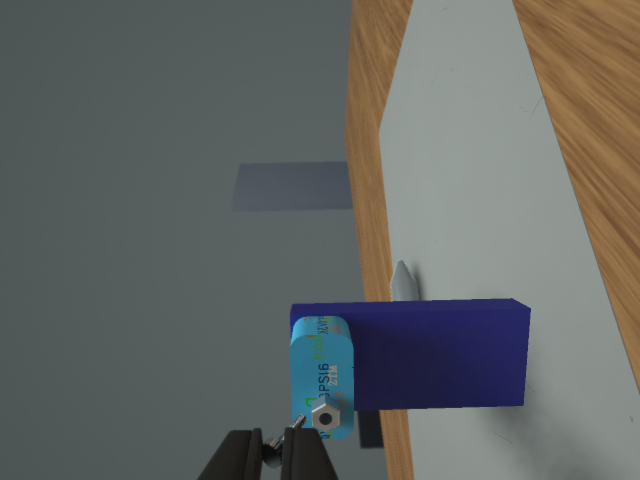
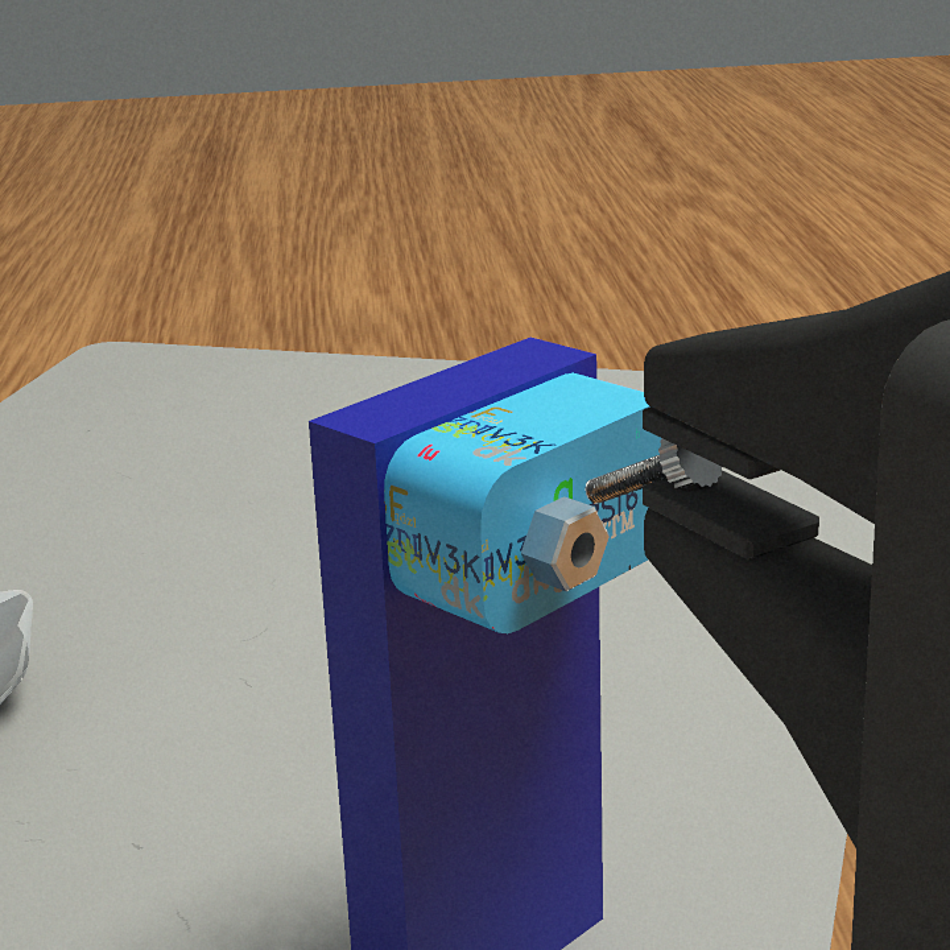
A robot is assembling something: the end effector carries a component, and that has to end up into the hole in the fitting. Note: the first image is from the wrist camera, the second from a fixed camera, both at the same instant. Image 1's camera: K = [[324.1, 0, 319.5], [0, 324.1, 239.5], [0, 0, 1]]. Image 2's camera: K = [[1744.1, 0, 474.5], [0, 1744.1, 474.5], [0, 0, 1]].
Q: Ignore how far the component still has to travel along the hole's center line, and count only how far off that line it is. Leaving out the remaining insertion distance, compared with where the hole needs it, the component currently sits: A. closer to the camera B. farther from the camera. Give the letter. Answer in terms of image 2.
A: A
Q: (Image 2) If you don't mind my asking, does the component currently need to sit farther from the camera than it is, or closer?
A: farther
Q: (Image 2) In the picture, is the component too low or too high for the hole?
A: It's too high in the picture.
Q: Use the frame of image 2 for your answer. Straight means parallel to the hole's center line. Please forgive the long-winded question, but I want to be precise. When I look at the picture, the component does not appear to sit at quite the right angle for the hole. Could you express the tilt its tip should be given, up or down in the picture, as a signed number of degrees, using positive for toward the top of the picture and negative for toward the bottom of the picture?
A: +25°
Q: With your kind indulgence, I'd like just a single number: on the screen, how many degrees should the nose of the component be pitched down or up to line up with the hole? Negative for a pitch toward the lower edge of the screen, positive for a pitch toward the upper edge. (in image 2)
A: +25°
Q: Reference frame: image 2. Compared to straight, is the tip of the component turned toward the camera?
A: No
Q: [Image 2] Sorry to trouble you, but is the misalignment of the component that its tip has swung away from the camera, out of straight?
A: Yes
